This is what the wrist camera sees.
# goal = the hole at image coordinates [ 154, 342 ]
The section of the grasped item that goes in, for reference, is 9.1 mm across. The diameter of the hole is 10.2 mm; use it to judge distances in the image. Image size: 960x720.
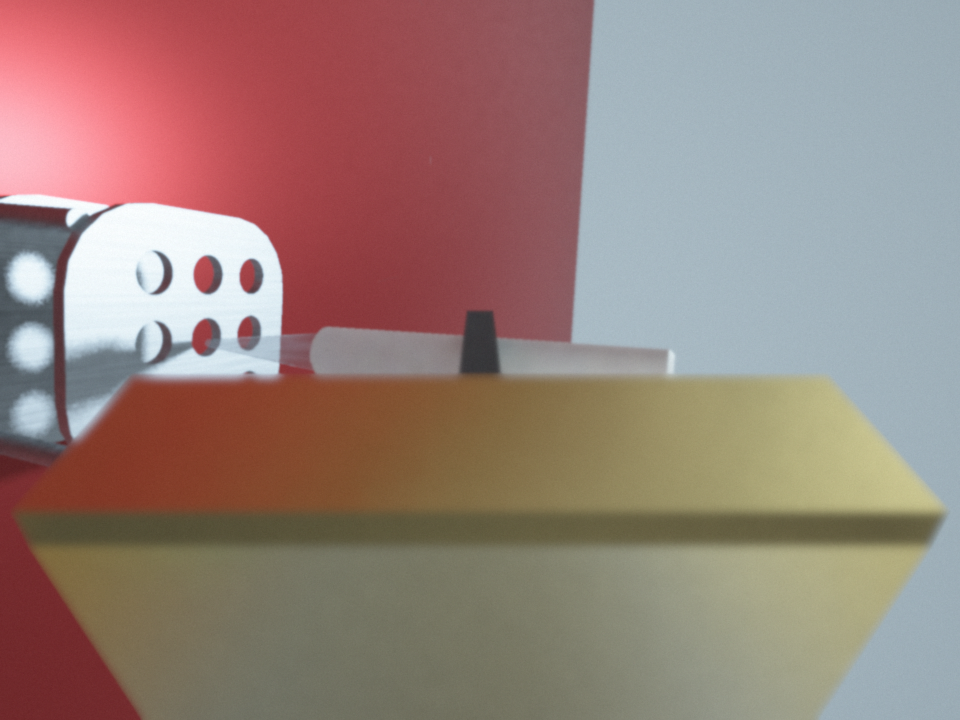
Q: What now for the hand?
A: Tilt the grasped item's back end 3° toward the bottom of the picture and 2° to the far side, pivoting on its tip. Shift the grasped item 1.9 mm toward the bottom of the picture and 13.1 mm to the near side. Then slide it straight in.
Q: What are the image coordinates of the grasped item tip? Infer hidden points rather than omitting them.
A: (207, 343)
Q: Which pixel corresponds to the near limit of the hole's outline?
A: (135, 339)
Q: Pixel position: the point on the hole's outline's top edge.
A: (158, 320)
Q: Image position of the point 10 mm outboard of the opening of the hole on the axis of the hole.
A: (189, 348)
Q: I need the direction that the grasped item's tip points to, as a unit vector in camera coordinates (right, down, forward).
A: [-0.94, -0.07, 0.32]
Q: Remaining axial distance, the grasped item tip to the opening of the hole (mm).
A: 2.9 mm
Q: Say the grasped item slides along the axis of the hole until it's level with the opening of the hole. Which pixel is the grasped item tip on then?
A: (198, 341)
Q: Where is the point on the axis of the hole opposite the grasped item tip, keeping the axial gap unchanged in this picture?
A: (164, 344)
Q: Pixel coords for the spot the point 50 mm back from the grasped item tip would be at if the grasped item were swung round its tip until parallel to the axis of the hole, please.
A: (388, 371)
